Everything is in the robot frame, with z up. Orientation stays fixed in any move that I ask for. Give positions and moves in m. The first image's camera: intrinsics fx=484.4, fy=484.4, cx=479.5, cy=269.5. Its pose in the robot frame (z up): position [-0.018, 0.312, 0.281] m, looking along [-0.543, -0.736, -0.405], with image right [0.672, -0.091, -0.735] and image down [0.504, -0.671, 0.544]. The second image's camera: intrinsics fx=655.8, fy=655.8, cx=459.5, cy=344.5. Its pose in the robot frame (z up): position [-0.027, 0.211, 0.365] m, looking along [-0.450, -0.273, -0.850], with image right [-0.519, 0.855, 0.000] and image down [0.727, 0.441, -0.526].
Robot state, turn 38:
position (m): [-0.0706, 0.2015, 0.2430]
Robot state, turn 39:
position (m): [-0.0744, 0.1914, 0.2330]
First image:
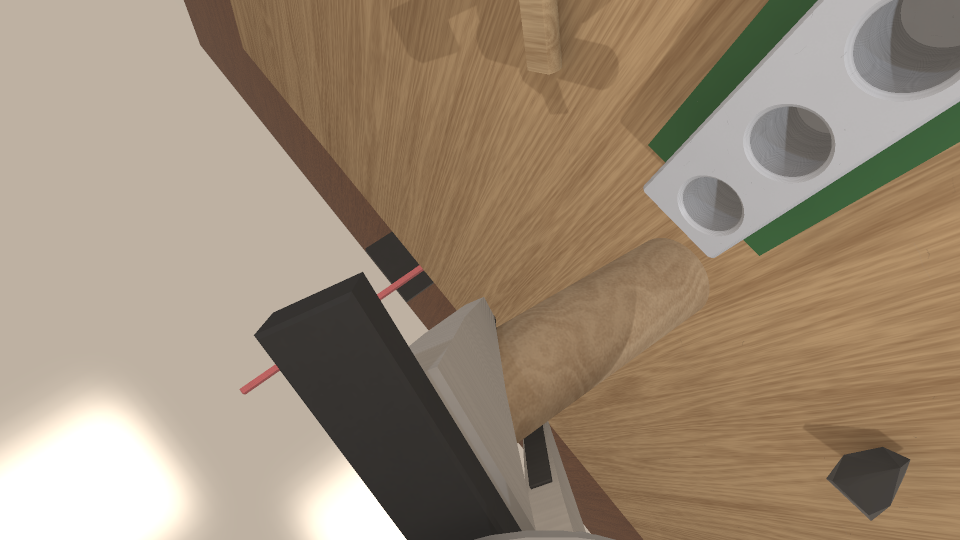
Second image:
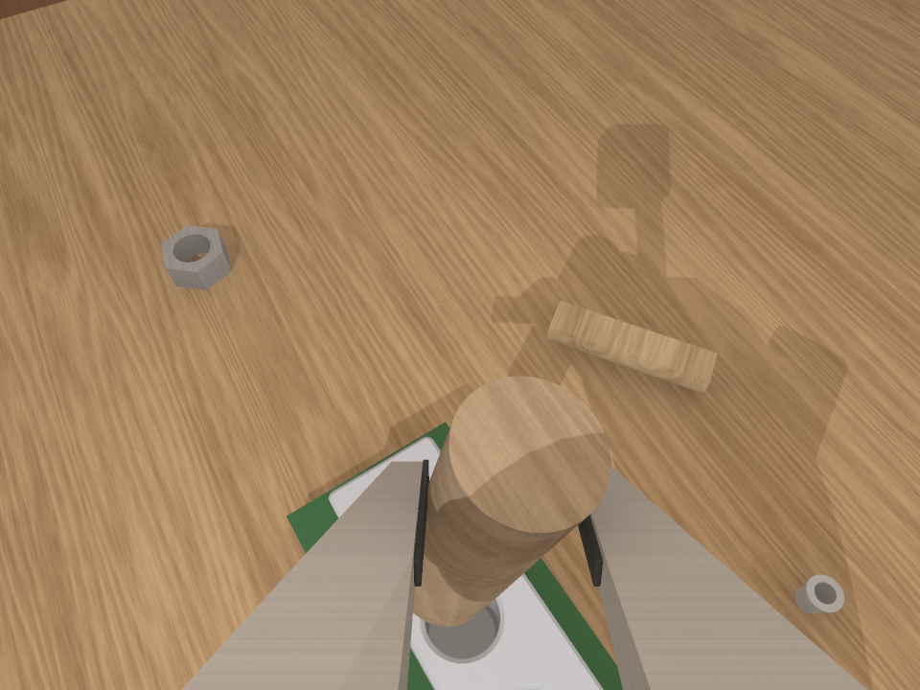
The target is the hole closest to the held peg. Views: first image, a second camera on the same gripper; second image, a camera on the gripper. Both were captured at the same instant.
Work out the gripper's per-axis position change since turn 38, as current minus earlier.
[-0.0038, -0.0101, -0.0100]

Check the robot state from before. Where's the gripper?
[-0.0744, 0.1914, 0.2330]
